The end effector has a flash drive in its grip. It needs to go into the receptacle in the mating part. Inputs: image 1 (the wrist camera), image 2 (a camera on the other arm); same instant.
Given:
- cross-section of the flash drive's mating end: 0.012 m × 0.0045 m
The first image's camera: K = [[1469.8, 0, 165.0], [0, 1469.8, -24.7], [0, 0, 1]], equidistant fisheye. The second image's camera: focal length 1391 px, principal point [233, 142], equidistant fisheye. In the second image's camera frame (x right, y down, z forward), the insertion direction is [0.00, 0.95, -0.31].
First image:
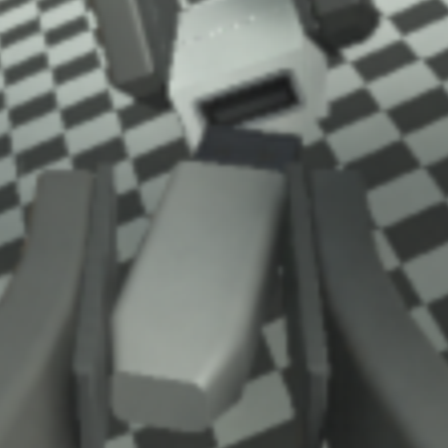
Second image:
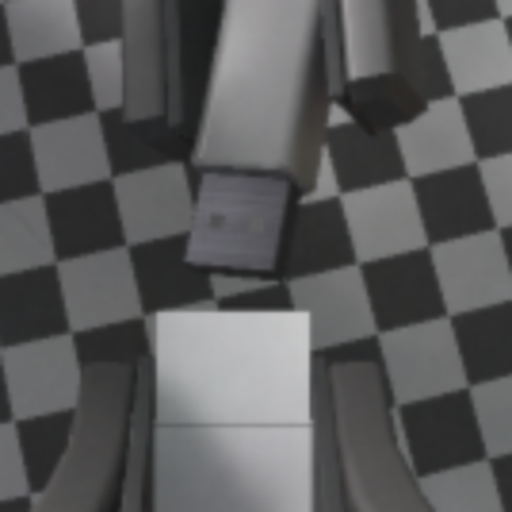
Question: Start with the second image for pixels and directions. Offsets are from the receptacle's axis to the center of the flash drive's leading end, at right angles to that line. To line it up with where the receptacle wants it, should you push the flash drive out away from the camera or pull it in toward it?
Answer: Pull in
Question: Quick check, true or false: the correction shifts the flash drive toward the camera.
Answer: True
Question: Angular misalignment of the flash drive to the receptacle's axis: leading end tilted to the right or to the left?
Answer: Left
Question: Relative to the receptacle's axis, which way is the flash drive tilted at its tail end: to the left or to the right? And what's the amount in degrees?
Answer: 11 degrees right
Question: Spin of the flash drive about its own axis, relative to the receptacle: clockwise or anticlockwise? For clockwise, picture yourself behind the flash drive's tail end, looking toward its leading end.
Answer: Clockwise
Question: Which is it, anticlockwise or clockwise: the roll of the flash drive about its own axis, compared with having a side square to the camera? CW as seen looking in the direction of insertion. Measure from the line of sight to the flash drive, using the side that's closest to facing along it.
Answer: Clockwise
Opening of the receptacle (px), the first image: [249, 103]
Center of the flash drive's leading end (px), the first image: [253, 143]
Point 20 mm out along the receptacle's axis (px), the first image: [245, 187]
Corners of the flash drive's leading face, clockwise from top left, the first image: [205, 122], [302, 133], [301, 164], [205, 152]
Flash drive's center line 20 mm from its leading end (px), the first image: [217, 241]
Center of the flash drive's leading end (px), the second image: [234, 273]
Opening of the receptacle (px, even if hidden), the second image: [233, 320]
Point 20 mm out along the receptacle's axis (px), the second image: [233, 159]
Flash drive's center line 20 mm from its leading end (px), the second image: [265, 120]
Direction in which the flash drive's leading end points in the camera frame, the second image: [-0.19, 0.93, -0.31]
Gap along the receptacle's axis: 6.2 mm
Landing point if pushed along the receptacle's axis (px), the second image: [234, 323]
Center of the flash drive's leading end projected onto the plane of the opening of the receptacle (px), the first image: [254, 118]
